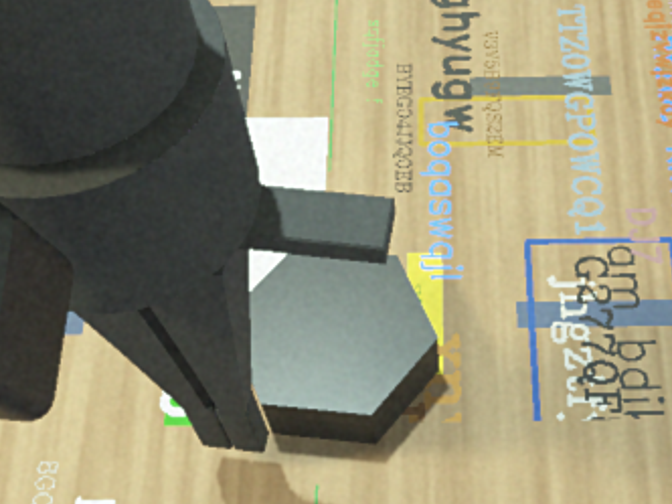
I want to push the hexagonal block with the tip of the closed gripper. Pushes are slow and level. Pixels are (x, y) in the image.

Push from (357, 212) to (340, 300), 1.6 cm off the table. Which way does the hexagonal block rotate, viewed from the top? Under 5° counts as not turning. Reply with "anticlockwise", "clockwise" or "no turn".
no turn
